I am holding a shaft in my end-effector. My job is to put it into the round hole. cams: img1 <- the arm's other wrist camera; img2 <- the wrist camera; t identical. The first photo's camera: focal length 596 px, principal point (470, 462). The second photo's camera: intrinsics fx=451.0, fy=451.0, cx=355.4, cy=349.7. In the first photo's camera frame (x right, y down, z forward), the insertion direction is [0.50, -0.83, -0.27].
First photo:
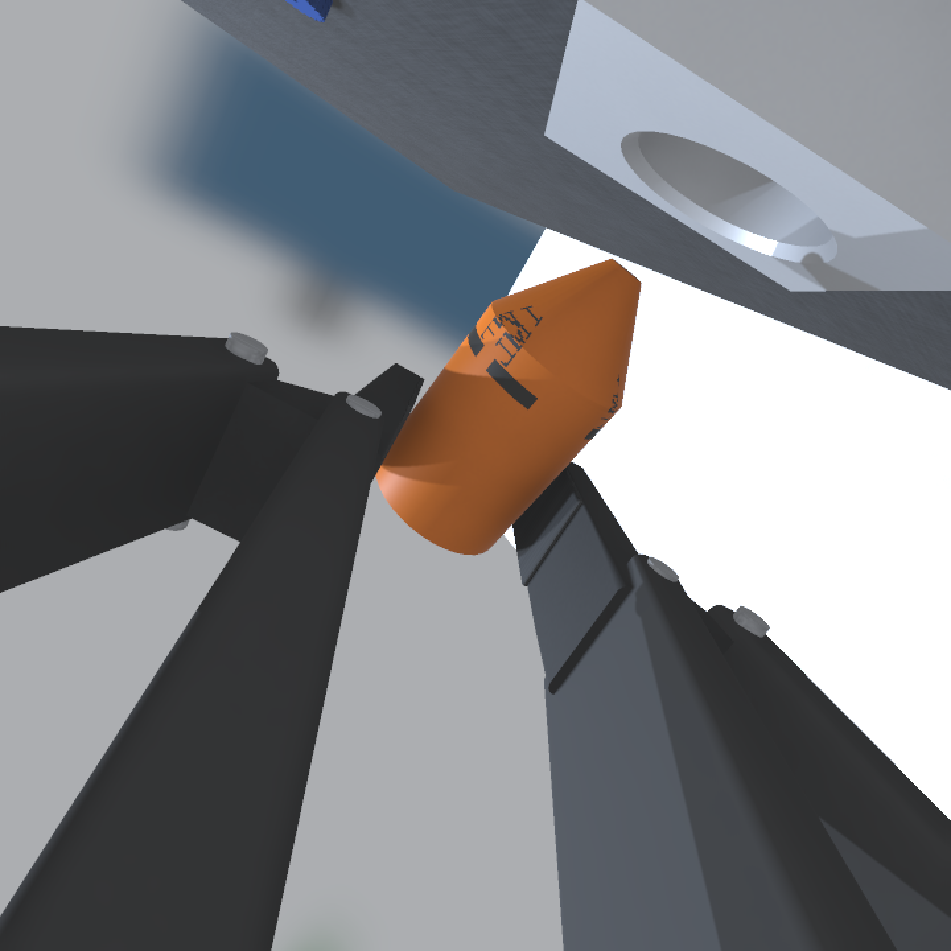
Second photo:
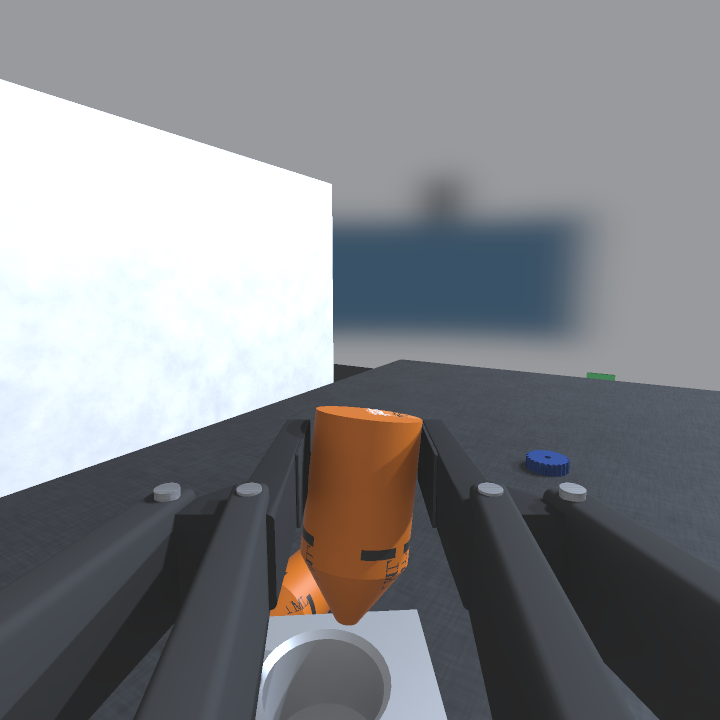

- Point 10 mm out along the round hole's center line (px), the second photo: (323, 649)

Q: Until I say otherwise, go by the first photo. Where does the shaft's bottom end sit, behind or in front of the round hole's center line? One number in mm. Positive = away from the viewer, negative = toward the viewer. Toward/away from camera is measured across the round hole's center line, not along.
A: 2.6

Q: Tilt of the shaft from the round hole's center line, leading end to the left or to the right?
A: Right

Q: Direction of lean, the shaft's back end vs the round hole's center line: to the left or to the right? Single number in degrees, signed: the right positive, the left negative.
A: -9
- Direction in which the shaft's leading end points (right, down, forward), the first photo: [0.58, -0.70, -0.42]
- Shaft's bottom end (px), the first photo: (626, 270)
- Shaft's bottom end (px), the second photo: (346, 618)
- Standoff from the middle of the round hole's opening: 16.0 mm
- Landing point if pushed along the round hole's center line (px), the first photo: (680, 183)
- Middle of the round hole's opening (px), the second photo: (323, 680)
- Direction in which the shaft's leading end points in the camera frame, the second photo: [-0.11, 0.99, -0.03]
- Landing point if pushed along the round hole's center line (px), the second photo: (347, 667)
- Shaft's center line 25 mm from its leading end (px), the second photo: (356, 531)
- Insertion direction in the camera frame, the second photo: [0.00, 0.99, 0.16]
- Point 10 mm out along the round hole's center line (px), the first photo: (686, 258)
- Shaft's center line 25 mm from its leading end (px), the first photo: (537, 378)

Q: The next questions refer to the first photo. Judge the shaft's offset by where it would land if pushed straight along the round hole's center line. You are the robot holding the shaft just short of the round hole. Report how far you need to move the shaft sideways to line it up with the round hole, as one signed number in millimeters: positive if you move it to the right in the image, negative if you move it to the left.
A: +7.5 mm

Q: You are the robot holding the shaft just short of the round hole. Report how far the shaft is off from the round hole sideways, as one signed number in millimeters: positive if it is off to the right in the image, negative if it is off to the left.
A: -7.5 mm

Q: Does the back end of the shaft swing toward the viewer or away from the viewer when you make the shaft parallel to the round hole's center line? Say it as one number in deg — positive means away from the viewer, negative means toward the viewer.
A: -9

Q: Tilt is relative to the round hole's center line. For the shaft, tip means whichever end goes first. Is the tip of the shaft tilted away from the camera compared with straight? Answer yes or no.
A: no
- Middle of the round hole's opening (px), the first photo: (722, 201)
